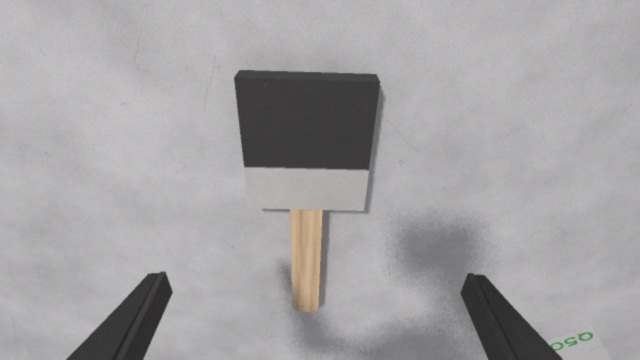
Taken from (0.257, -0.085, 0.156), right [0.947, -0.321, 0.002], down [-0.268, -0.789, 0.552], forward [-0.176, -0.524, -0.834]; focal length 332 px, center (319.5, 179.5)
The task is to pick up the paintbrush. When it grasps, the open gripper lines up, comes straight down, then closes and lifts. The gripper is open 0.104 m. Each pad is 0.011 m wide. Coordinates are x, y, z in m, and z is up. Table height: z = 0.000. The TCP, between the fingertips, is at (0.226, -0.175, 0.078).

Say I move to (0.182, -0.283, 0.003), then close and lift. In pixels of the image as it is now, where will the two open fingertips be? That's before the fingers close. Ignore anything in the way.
(239, 305) and (380, 306)

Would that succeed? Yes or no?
No
